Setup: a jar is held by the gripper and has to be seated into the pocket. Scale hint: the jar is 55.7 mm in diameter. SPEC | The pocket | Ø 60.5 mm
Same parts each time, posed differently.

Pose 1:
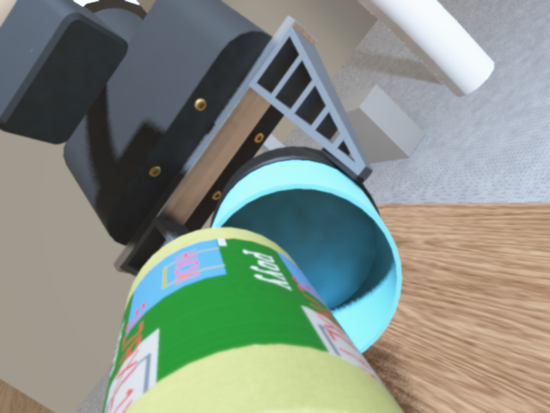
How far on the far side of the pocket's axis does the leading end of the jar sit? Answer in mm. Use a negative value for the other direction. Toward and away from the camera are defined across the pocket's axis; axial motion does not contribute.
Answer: +10.0

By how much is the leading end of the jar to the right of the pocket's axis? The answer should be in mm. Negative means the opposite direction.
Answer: -23.6

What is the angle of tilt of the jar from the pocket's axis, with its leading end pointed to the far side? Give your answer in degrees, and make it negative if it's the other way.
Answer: +5

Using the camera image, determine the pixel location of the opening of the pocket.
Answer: (299, 283)

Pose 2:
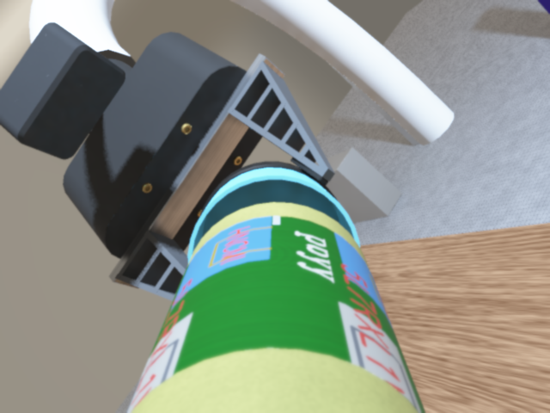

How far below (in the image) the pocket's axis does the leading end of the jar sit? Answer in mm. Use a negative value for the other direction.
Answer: -0.1

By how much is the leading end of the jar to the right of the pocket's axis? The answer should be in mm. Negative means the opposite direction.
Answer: -0.1

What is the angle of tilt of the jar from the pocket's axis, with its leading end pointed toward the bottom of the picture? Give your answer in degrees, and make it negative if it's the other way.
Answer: -9

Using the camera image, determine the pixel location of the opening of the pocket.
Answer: (274, 261)

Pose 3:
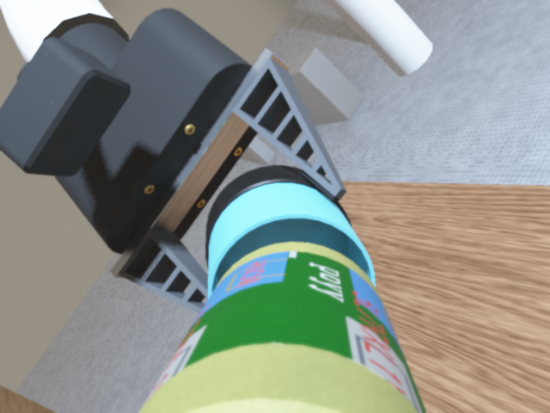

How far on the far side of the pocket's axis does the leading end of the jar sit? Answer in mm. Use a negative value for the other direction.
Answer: -7.7

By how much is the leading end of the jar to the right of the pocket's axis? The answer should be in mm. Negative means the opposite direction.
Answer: -2.2

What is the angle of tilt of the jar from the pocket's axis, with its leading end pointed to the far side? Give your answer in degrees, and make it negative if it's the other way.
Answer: +13

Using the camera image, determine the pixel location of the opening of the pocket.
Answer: (292, 293)

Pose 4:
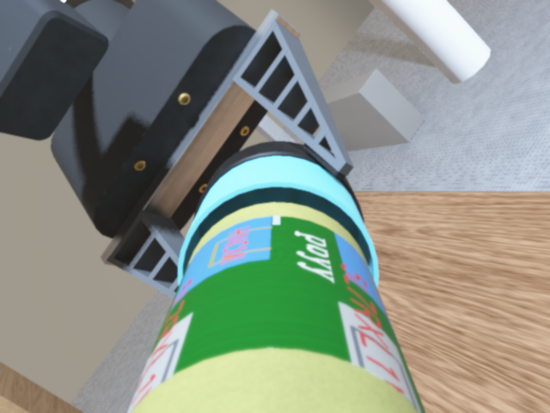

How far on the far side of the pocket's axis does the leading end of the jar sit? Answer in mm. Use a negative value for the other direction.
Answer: 0.0

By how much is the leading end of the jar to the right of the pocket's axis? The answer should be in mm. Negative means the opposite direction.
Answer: 0.0

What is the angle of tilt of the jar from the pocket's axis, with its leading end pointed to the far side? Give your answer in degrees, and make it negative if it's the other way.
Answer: 0

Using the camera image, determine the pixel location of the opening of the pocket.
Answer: (278, 279)

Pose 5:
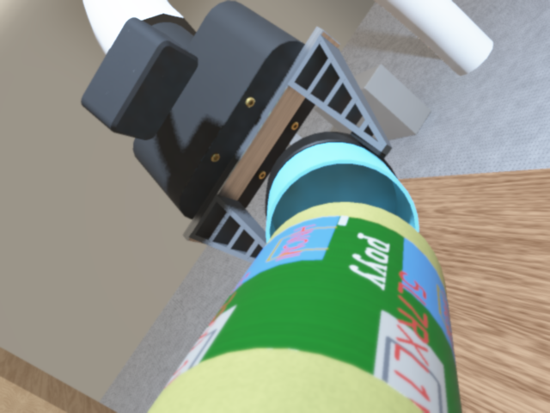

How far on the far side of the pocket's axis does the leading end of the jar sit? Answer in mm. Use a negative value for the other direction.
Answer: -7.1

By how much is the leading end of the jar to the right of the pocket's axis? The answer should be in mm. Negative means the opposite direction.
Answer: -3.4

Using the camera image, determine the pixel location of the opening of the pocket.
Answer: (342, 234)

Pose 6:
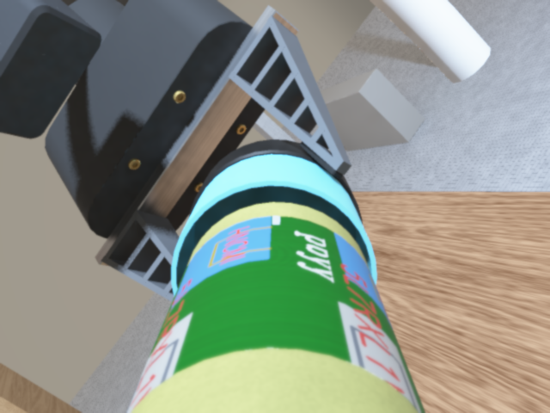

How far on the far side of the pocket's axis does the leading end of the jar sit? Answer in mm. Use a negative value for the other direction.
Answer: +1.2

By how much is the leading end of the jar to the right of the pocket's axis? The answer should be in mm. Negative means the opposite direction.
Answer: +1.2

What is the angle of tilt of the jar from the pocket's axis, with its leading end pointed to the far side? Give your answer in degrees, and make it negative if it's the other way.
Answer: 0

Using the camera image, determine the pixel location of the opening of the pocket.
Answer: (273, 280)
